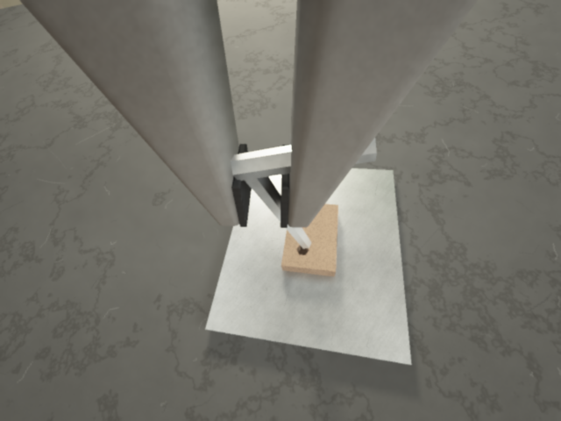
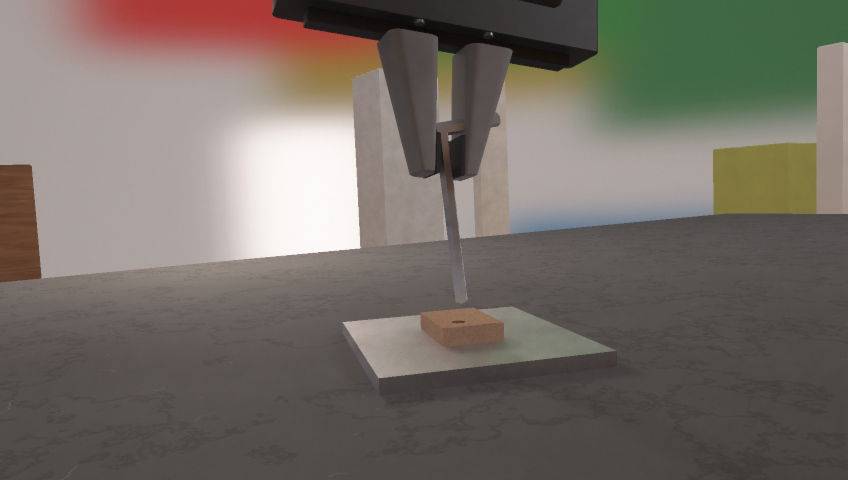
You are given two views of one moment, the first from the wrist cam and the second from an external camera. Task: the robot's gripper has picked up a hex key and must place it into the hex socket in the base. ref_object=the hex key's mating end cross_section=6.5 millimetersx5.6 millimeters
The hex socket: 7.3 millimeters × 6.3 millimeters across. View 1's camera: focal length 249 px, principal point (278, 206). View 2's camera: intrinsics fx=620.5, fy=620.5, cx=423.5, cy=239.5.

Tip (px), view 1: (305, 243)
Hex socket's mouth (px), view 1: (302, 249)
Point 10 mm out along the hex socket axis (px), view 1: (302, 243)
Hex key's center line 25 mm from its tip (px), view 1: (296, 230)
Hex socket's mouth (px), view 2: (458, 321)
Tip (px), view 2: (461, 301)
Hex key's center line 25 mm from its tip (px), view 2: (455, 252)
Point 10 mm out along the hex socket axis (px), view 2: (457, 301)
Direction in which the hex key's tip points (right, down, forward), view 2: [0.13, 0.95, 0.28]
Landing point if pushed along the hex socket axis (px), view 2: (462, 321)
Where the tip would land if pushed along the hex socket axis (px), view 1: (306, 250)
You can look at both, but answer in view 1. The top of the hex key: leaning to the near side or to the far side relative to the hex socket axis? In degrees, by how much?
9 degrees to the near side
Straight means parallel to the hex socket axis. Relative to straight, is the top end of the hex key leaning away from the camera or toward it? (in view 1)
It leans 9 degrees toward the camera.
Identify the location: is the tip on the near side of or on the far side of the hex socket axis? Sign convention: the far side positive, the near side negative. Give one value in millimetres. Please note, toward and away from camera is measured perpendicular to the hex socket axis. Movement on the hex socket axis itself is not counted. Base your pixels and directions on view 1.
-0.3
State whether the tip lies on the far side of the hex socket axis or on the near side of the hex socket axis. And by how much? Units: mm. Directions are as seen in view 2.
0.6 mm to the far side
